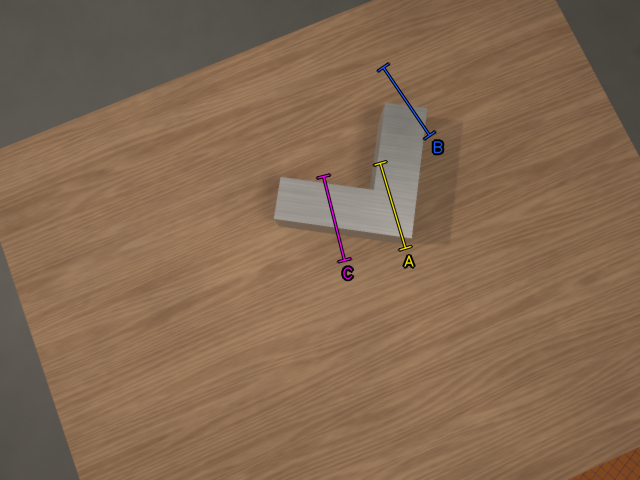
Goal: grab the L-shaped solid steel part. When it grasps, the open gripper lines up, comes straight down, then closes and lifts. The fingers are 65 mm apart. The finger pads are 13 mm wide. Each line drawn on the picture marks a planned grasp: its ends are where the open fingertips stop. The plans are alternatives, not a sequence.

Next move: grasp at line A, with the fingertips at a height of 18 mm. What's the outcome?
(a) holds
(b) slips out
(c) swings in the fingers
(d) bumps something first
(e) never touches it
d

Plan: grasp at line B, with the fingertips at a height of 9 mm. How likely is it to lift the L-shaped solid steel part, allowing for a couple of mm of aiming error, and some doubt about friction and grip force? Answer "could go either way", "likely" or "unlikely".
unlikely
